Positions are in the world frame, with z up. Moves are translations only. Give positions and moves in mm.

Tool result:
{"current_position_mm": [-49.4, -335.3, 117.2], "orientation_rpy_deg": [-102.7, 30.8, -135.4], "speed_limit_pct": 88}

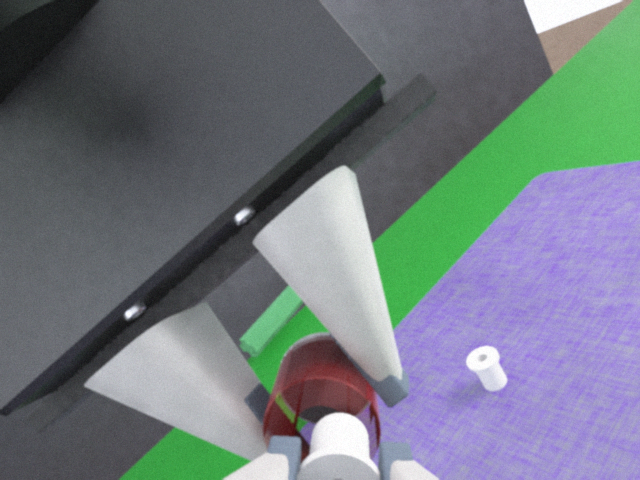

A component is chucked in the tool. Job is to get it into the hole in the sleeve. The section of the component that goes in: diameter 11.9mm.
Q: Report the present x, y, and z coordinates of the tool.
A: [-49.4, -335.3, 117.2]
